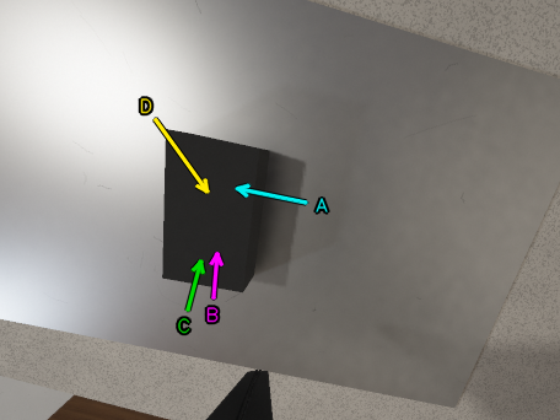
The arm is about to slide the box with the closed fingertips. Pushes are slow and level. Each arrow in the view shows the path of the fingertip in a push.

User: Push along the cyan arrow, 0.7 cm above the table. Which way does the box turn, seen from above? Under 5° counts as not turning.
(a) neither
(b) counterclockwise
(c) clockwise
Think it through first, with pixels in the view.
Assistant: The push goes from [305, 202] to [237, 188].
In the view, it goes mostly left.
The center of mass is at [216, 213]. Projected to the push's height, it's at [220, 211].
The push's line passes above the center of mass.
Pushing left, above the center of mass, turns it counterclockwise.
Answer: b
